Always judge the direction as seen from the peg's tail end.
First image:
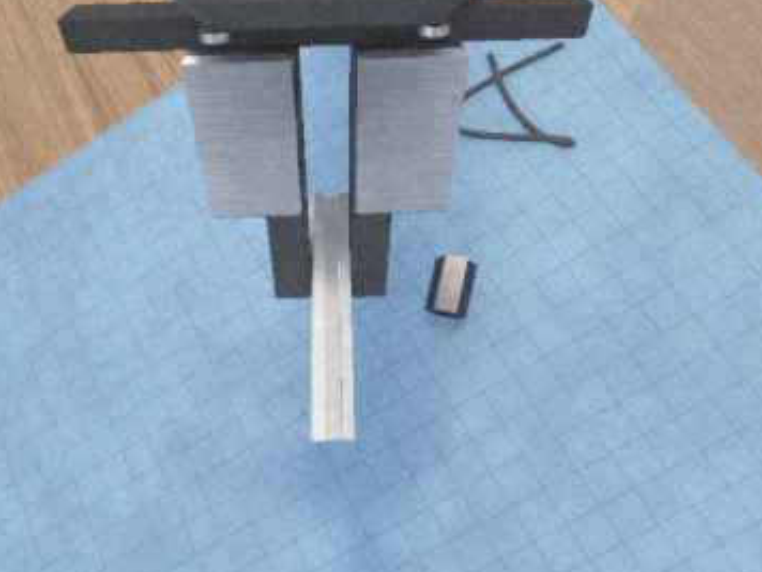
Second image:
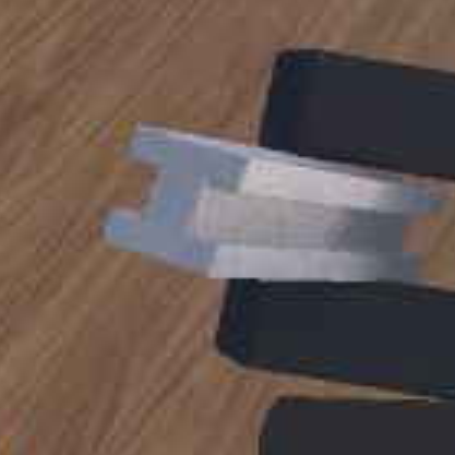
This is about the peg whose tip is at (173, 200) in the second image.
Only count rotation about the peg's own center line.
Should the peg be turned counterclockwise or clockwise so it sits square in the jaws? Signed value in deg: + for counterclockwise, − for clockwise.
-7

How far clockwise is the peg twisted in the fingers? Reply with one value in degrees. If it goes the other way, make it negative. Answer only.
-7
